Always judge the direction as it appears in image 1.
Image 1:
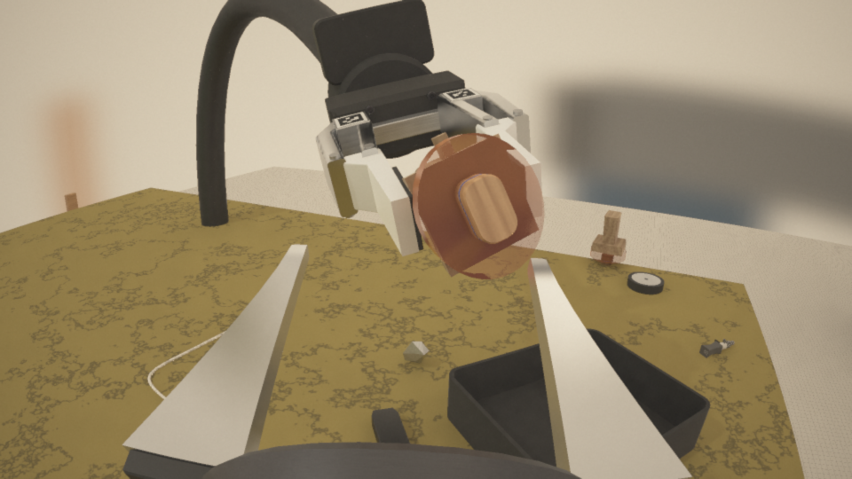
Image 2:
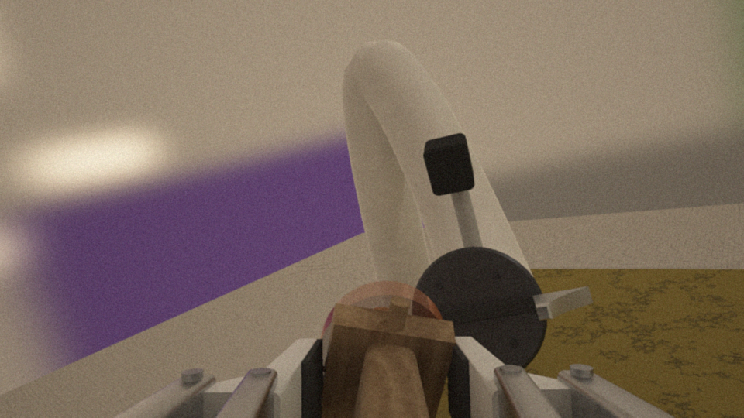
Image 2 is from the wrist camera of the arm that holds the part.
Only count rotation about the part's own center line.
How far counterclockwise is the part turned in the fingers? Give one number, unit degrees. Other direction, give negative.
11
